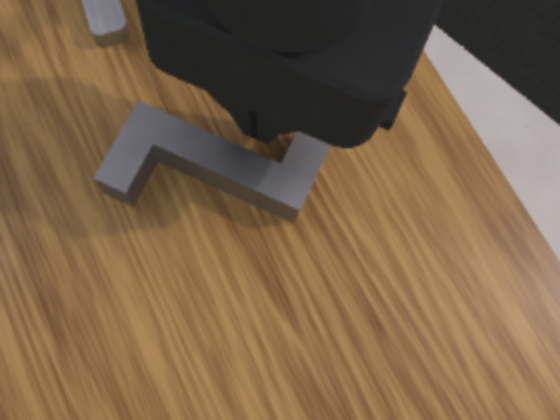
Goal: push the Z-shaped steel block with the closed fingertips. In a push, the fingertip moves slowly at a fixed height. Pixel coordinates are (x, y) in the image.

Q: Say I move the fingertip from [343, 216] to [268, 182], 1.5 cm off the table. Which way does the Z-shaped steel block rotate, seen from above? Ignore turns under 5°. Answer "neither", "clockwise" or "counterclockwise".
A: neither
